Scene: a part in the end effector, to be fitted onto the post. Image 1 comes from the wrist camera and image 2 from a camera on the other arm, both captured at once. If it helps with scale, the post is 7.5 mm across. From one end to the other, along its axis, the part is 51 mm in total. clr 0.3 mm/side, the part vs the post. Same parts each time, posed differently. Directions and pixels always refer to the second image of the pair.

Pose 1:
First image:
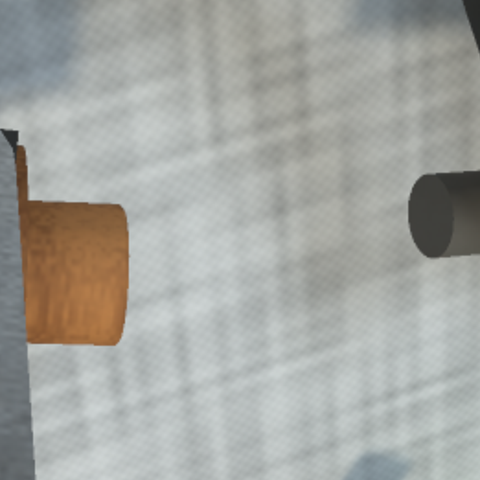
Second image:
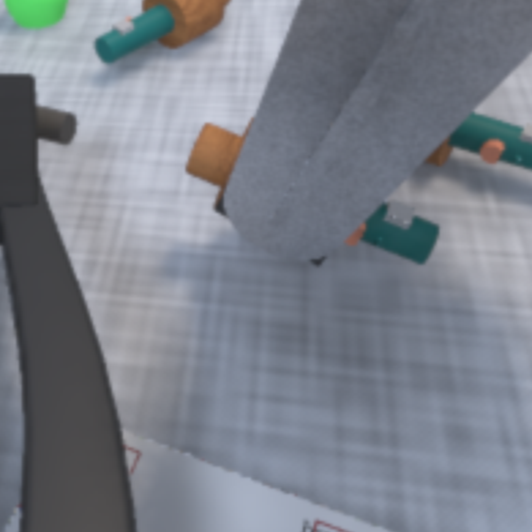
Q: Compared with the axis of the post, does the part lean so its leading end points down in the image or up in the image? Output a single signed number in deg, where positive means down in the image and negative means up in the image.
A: -10
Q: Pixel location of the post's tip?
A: [69, 129]
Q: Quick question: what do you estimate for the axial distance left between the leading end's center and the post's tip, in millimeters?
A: 28.9 mm

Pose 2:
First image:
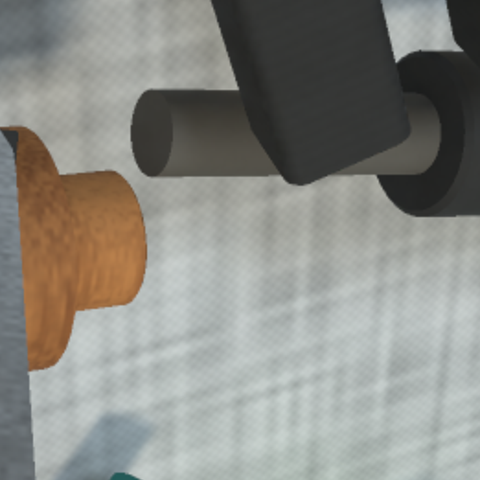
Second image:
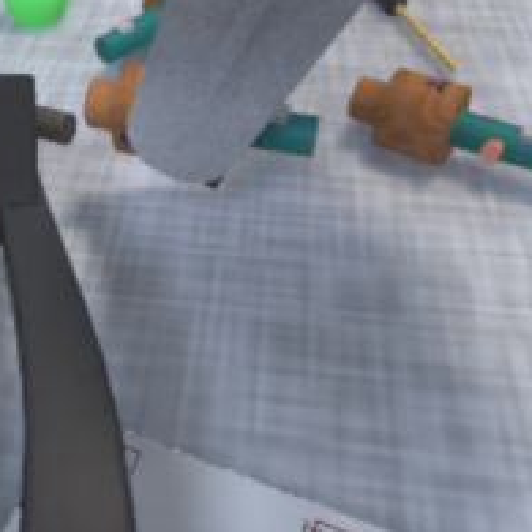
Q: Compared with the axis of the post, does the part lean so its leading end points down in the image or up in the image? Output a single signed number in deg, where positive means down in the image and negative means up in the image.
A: +3
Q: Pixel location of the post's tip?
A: [69, 129]
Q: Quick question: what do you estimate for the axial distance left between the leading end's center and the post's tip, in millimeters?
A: 1.1 mm

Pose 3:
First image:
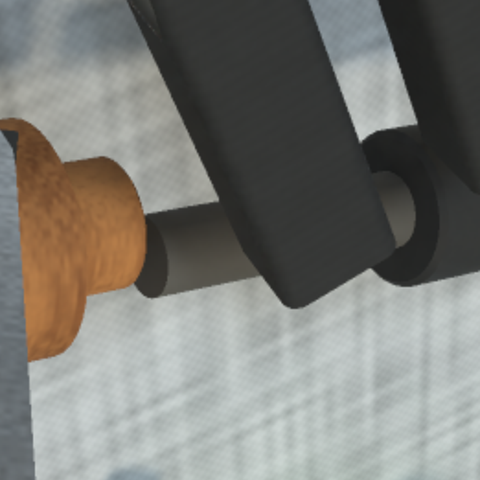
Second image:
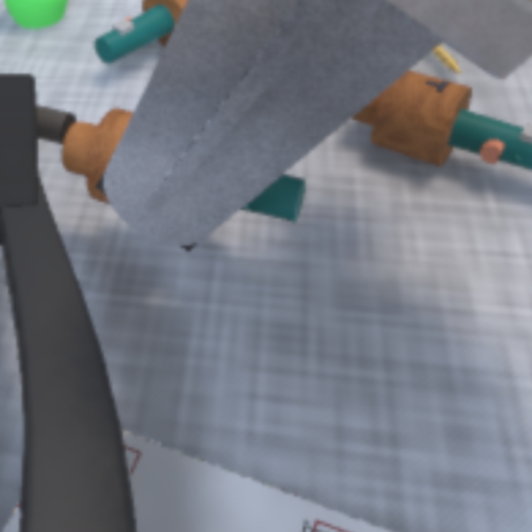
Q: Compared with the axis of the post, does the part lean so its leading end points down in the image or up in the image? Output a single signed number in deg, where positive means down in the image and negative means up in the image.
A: 0
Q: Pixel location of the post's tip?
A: [69, 129]
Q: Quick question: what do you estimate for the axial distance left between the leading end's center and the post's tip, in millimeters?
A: 2.4 mm

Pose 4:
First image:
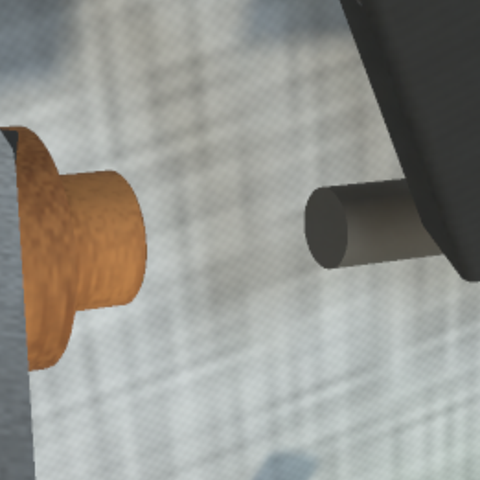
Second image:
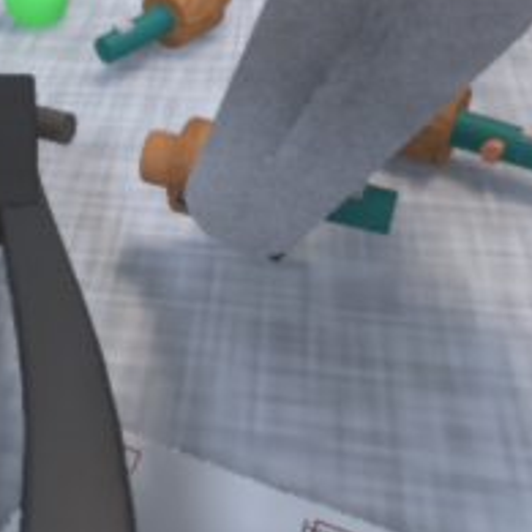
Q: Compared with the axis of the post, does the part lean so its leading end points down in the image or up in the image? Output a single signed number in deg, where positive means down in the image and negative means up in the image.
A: 0
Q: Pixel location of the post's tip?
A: [69, 129]
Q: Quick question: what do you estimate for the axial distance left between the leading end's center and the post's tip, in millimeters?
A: 19.6 mm
